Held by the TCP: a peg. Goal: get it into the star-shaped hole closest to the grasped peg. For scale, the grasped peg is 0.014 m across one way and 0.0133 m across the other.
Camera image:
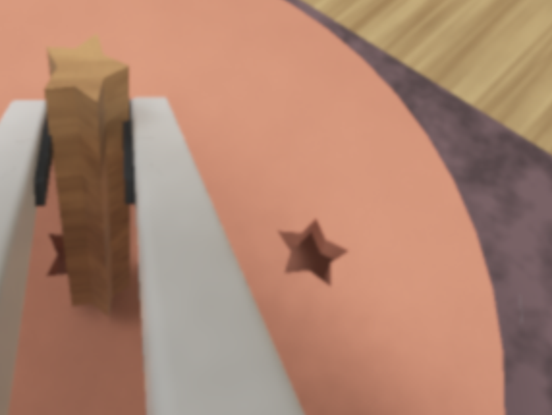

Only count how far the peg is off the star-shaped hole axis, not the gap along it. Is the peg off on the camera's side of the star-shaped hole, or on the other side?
the camera's side

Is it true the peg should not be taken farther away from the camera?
No

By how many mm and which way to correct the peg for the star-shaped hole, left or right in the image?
4 mm left
